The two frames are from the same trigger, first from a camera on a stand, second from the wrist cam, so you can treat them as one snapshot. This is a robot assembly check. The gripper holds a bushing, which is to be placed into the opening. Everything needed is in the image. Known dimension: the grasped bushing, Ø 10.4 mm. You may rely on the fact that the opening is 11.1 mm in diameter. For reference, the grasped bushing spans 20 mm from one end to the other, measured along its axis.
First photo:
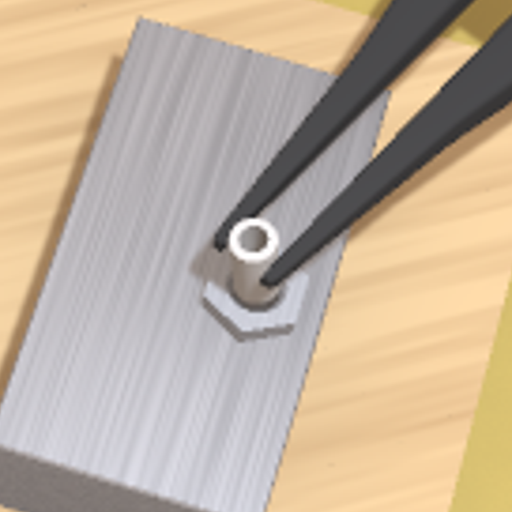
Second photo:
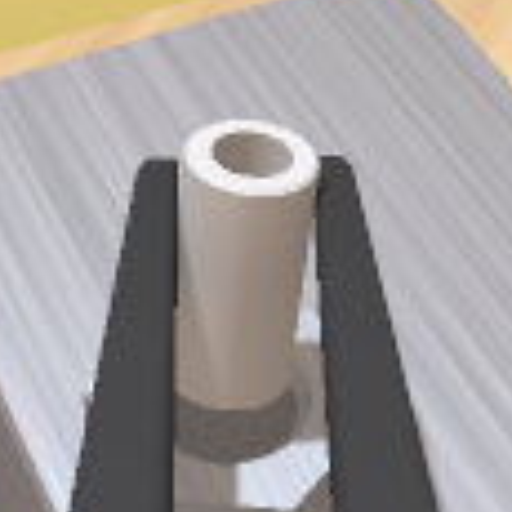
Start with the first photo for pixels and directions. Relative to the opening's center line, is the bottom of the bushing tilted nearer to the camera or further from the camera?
Further
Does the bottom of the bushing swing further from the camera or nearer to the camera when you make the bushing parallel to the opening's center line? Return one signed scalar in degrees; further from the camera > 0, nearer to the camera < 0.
-5.4
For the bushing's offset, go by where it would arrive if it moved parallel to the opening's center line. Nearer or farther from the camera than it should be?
nearer
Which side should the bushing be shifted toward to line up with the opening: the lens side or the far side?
the far side
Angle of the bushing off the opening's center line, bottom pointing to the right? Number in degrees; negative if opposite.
10.0
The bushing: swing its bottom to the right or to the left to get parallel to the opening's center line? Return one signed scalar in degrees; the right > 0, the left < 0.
-10.0
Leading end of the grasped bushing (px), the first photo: x=257, y=282
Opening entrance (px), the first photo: x=256, y=286
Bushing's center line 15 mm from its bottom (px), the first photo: x=254, y=250
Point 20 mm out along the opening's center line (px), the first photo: x=271, y=240
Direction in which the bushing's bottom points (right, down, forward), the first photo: [0.16, 0.40, 0.90]
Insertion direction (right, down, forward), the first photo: [-0.04, 0.44, 0.90]
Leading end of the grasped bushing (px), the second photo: x=225, y=367
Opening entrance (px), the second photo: x=228, y=398
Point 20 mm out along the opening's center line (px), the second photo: x=222, y=214
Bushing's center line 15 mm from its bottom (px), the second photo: x=245, y=210
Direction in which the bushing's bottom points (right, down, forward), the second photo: [-0.08, 0.91, 0.40]
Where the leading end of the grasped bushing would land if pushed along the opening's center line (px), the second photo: x=226, y=392
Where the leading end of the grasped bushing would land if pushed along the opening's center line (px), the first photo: x=255, y=288
